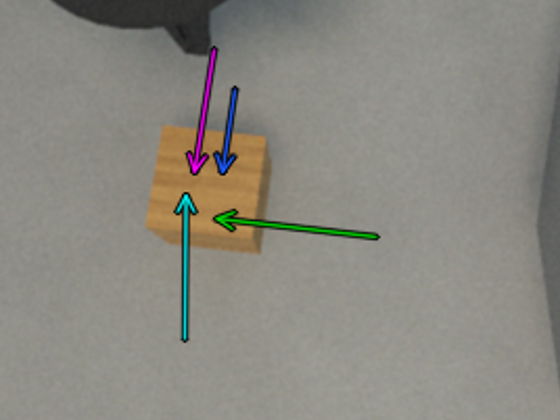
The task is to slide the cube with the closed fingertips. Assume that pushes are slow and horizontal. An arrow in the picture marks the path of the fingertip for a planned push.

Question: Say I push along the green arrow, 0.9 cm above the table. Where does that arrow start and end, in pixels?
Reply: From (376, 236) to (217, 218)

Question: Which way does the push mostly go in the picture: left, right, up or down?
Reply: left

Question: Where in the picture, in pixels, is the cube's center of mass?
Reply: (214, 193)

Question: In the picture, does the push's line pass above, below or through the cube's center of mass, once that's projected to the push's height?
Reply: Below it

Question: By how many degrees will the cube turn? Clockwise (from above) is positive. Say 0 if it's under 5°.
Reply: 20
